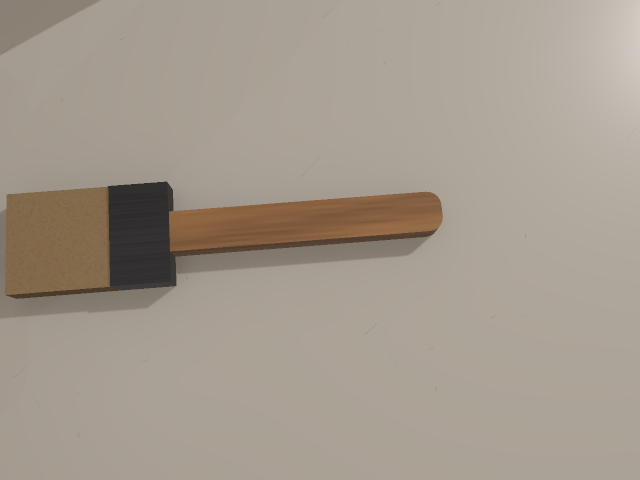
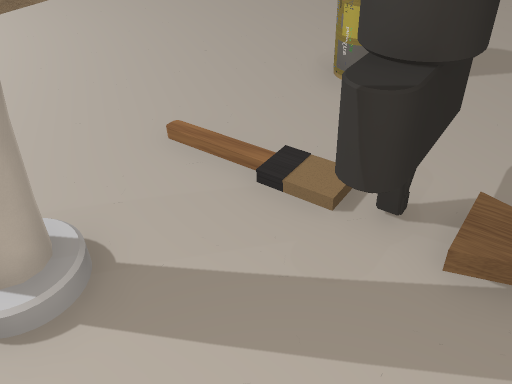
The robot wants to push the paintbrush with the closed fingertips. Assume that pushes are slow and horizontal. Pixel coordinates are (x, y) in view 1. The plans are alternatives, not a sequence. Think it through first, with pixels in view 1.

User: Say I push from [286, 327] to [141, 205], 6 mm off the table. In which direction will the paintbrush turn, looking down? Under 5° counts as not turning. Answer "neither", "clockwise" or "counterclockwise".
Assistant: Center of mass: [182, 233]
Looking along the push, its line passes 2 mm left of the center of mass.
That leaves almost no lever to turn it.
Answer: neither

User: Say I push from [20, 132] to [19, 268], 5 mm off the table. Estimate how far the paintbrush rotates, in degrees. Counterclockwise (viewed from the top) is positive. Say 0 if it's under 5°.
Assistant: Center of mass: [182, 233]
Looking along the push, its line passes 73 mm right of the center of mass.
Pushing on the right turns it counterclockwise.
Answer: 18

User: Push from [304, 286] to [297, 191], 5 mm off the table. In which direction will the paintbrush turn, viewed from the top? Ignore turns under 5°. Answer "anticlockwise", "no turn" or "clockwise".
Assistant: Center of mass: [182, 233]
Looking along the push, its line passes 52 mm right of the center of mass.
Pushing on the right turns it counterclockwise.
Answer: anticlockwise

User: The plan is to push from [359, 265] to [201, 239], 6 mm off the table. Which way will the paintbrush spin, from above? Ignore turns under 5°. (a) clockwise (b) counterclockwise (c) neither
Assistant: Center of mass: [182, 233]
Looking along the push, its line passes 1 mm left of the center of mass.
The fingertip meets that side 76° from head-on, so it slides along it, and the force ends up right of the center of mass.
That turns it counterclockwise.
Answer: b

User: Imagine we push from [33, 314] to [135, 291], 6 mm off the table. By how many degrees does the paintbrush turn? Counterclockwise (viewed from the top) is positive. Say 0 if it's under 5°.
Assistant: Center of mass: [182, 233]
Looking along the push, its line passes 21 mm right of the center of mass.
The fingertip meets that side 82° from head-on, so it slides along it, and the force ends up near the center of mass.
Answer: 0
